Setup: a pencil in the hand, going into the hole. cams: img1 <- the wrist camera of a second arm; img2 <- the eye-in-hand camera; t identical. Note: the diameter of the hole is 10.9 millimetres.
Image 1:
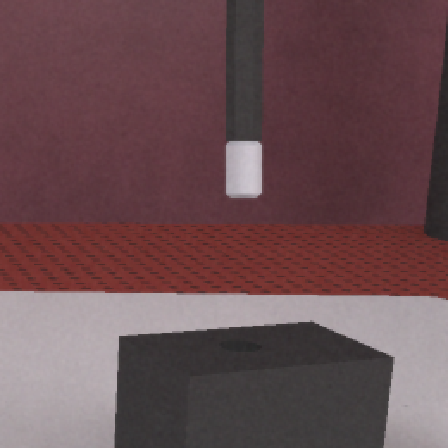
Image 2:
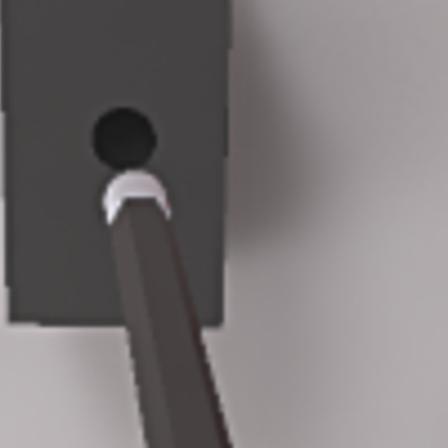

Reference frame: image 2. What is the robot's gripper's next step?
Tilt the pencil's rear end 6 degrees left, pivoting on its leading end. Move the pencil 4 mm left. Then slide it straight in.
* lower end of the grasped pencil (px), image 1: [243, 197]
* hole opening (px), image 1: [240, 346]
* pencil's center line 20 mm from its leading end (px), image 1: [244, 112]
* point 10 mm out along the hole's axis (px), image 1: [243, 307]
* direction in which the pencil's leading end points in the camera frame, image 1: [0.00, 0.96, 0.26]
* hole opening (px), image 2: [123, 139]
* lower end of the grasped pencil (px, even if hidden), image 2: [135, 199]
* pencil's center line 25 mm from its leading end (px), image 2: [145, 245]
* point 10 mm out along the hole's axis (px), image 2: [120, 154]
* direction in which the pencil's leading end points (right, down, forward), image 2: [-0.10, -0.38, 0.92]
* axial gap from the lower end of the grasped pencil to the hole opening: 37 mm
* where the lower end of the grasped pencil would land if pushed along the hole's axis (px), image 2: [147, 140]
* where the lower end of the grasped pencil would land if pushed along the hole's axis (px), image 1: [232, 342]

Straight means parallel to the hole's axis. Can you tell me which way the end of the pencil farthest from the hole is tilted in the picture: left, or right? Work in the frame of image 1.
Left
